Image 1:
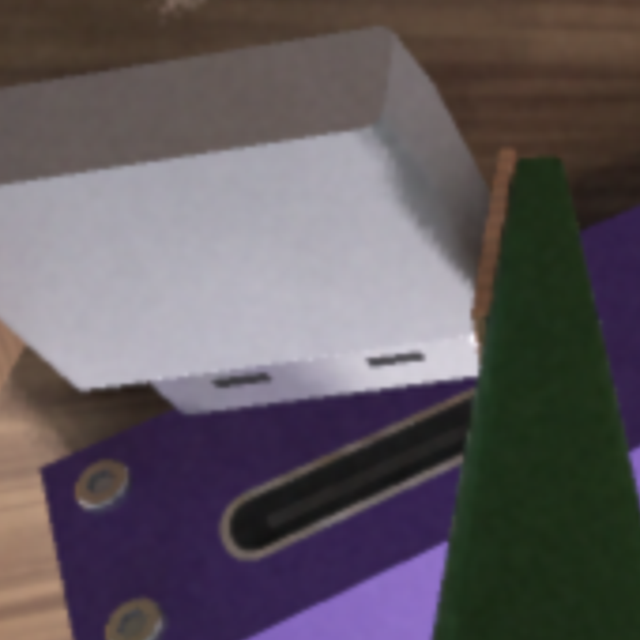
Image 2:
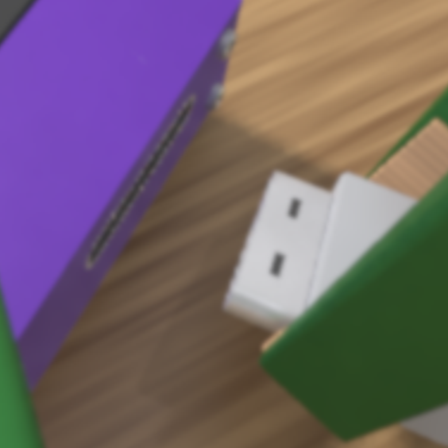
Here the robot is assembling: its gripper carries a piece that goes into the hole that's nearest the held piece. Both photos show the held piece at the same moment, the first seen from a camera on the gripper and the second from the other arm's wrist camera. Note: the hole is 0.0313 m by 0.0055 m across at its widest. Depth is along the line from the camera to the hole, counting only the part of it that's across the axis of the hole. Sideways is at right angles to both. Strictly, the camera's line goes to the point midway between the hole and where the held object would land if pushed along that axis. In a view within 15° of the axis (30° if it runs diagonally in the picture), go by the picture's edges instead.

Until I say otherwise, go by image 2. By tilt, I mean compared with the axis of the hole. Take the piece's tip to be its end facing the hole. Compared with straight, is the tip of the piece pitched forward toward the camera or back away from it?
The tip is pitched forward toward the camera.
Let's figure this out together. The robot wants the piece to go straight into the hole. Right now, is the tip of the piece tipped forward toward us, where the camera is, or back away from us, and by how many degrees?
Forward toward us, 6 degrees.
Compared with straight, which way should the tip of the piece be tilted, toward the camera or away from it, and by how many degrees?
Away from the camera, 6°
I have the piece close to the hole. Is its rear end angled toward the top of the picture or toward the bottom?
Top
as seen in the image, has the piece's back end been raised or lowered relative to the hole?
it's been raised.
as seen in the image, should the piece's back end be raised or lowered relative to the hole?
it should be lowered.
